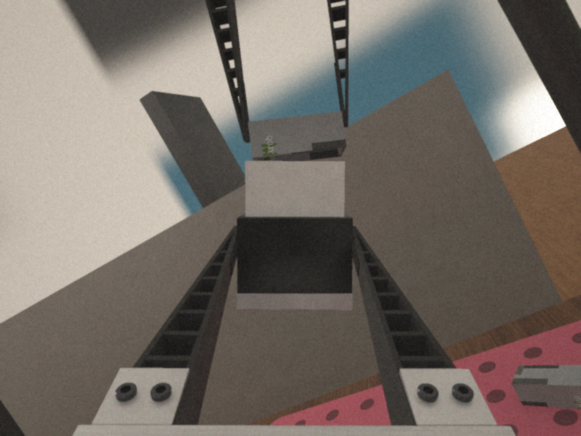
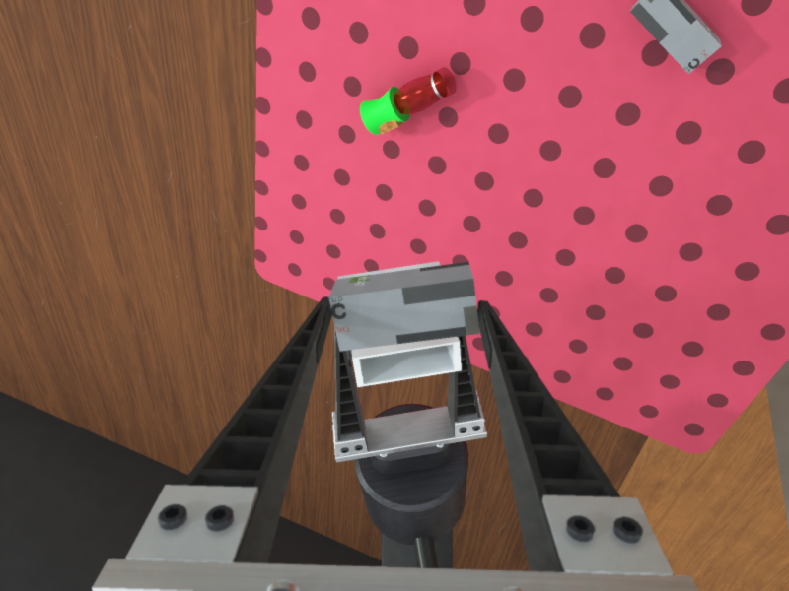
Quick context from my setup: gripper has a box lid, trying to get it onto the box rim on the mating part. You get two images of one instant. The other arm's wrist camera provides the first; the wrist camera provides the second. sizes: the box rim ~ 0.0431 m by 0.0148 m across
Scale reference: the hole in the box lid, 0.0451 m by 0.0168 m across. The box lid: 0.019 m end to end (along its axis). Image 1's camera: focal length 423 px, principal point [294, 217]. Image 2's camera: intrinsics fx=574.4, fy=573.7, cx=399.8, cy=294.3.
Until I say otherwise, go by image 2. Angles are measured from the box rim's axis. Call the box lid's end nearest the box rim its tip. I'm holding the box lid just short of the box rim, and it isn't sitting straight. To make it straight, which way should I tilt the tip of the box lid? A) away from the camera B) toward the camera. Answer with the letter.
B
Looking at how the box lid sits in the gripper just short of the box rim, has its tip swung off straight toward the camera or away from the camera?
Its tip has swung 11° away from the camera.
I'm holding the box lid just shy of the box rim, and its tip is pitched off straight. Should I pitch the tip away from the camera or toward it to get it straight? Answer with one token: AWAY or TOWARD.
TOWARD
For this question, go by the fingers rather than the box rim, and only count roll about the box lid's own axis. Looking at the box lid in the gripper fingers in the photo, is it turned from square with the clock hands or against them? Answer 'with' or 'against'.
against
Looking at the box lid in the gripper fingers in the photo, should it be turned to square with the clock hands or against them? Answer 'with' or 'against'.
with
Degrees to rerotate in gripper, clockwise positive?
+10°
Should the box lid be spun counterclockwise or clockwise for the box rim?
Clockwise
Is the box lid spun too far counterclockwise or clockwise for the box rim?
Counterclockwise
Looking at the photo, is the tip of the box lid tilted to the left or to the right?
To the right.
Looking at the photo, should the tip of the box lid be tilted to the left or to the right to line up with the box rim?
To the left.
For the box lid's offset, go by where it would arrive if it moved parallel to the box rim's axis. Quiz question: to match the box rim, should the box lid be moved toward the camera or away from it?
Away from it
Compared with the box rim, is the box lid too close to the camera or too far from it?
Too close
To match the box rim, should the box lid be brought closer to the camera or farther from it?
Farther
